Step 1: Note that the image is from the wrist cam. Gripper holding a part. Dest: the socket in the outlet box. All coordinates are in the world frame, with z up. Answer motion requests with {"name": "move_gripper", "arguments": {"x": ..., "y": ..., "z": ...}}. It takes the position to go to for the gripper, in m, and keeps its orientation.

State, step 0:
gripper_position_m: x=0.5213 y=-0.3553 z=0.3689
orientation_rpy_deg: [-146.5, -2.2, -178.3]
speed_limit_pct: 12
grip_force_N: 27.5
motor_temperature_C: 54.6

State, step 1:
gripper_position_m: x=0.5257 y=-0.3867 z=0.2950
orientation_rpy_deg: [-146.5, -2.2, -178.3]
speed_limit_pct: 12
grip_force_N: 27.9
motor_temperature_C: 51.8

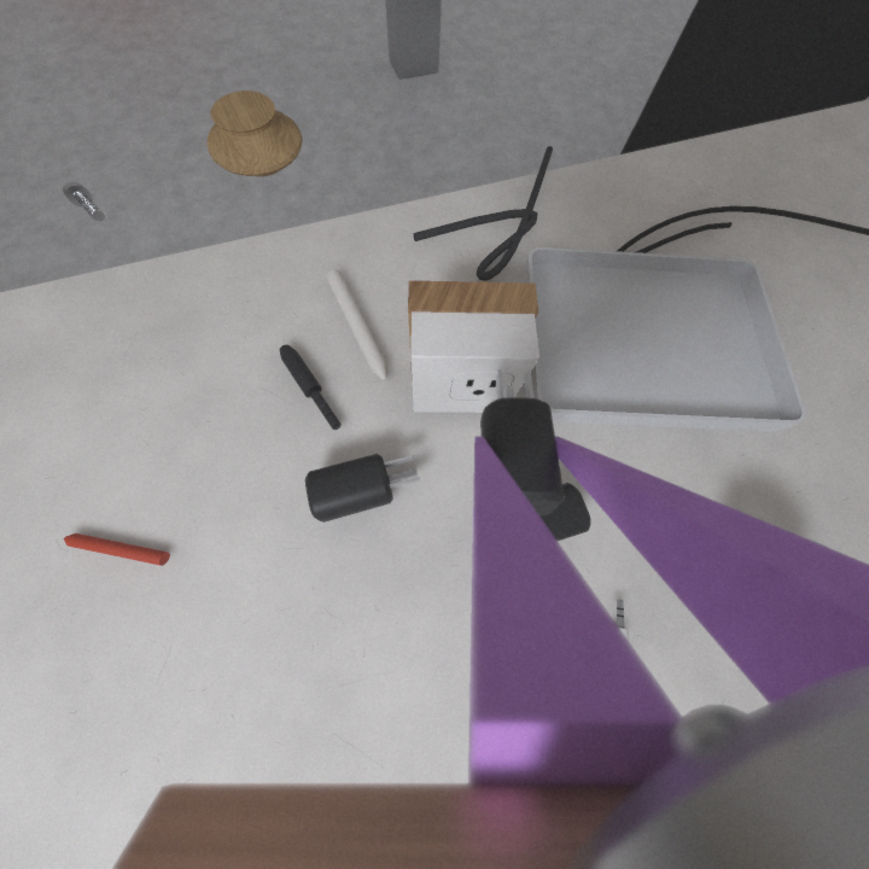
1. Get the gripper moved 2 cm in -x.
{"name": "move_gripper", "arguments": {"x": 0.5057, "y": -0.3867, "z": 0.2950}}

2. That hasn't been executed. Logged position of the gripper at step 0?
x=0.5213 y=-0.3553 z=0.3689
